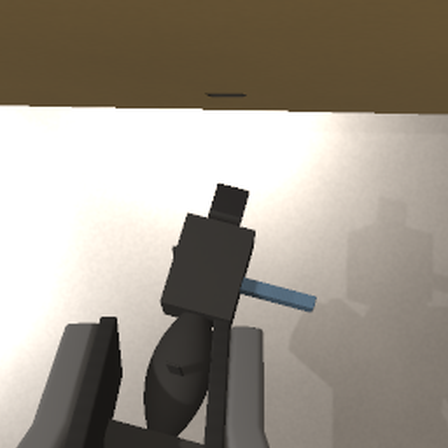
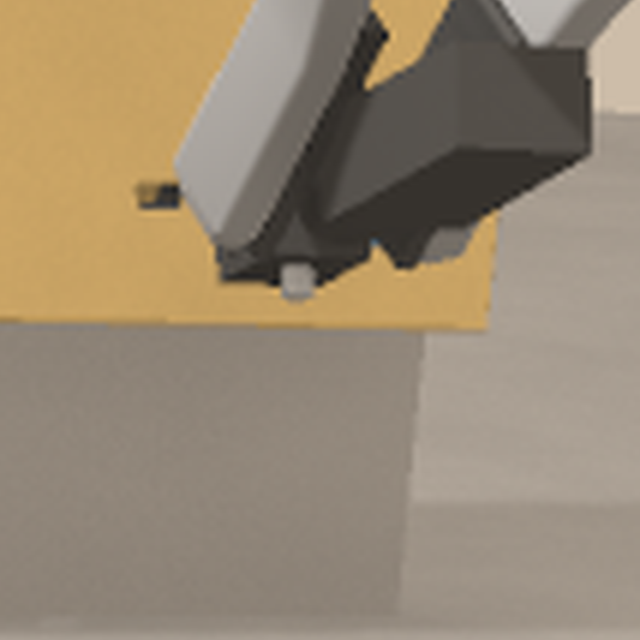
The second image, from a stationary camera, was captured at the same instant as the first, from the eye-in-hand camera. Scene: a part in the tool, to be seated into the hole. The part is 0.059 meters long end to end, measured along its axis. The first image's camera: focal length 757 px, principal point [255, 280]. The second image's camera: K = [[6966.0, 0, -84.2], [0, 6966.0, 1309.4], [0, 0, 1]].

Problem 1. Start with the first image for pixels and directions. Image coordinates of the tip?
[233, 188]
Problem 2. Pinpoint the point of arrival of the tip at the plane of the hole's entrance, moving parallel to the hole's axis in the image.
[236, 101]
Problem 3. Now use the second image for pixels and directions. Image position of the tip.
[240, 257]
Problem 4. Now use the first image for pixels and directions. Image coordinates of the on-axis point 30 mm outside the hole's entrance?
[219, 335]
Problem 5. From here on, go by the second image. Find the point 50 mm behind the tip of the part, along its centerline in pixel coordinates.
[477, 123]
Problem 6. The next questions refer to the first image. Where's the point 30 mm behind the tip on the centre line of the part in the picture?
[167, 414]
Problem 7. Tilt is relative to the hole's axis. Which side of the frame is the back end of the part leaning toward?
Left
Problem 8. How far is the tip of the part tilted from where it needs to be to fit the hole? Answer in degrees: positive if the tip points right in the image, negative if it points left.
+14°
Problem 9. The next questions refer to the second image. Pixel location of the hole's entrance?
[160, 195]
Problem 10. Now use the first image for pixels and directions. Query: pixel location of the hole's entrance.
[226, 95]
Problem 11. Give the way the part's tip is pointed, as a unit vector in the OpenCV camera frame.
[0.26, -0.93, 0.26]
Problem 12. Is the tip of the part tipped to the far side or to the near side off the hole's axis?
Far side
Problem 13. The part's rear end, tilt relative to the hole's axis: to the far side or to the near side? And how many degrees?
Near side, 18°
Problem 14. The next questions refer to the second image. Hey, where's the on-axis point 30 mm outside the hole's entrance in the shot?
[364, 239]
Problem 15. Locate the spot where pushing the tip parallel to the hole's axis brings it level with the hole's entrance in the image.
[166, 241]
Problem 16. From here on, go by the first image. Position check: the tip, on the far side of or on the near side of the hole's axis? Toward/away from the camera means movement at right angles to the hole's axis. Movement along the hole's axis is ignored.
Far side
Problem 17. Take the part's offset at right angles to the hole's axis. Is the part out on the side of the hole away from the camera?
Yes
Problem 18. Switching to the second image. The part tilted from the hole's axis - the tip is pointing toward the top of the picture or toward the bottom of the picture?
Down
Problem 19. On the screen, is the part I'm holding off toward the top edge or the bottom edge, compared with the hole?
bottom
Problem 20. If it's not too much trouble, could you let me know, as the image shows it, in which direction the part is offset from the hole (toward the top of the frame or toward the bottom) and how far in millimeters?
Toward the bottom of the frame, 3.6 mm
